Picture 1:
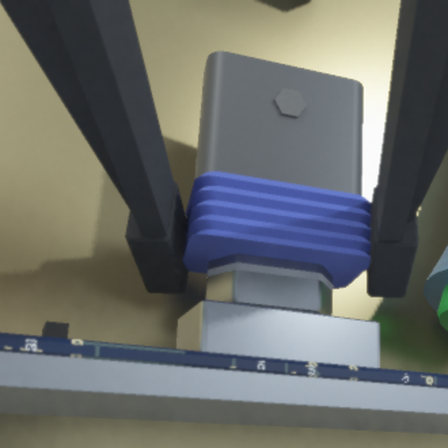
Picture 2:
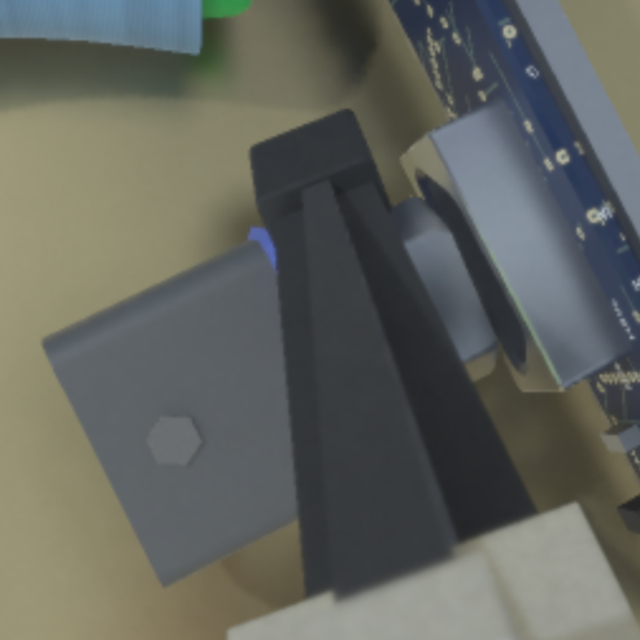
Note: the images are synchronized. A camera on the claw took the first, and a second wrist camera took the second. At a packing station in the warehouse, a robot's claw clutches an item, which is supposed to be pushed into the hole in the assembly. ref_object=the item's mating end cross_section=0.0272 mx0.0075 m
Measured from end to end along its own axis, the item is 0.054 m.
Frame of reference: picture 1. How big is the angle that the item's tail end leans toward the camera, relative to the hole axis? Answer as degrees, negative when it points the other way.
-2
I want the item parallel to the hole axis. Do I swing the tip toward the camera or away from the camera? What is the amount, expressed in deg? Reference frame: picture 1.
away, 2°
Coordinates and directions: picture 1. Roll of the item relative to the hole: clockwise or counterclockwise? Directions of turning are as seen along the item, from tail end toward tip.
clockwise
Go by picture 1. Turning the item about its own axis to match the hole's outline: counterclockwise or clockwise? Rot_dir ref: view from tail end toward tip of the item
counterclockwise
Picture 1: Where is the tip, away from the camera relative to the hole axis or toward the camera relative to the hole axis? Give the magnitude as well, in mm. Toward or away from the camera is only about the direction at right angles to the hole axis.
0 mm
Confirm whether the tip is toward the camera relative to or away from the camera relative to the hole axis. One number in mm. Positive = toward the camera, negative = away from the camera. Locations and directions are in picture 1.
0
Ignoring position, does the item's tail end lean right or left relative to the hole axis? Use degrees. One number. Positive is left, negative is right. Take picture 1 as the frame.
-1
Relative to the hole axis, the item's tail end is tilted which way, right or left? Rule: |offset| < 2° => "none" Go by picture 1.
none
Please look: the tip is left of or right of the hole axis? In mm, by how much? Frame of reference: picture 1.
left, 1 mm
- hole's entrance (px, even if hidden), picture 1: [279, 320]
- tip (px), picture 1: [273, 310]
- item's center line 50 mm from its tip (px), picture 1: [284, 97]
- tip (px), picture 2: [465, 284]
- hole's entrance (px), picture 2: [476, 269]
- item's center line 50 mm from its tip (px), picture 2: [130, 449]
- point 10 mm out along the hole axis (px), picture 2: [412, 303]
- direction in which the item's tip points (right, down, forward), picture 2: [0.89, -0.44, 0.14]
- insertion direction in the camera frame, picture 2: [0.87, -0.46, 0.16]
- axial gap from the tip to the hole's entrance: 2 mm
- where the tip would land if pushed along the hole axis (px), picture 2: [478, 277]
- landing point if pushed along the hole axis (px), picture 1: [273, 320]
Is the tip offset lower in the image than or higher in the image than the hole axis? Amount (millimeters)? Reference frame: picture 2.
lower, 1 mm
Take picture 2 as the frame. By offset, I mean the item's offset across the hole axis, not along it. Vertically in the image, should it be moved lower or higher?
Higher
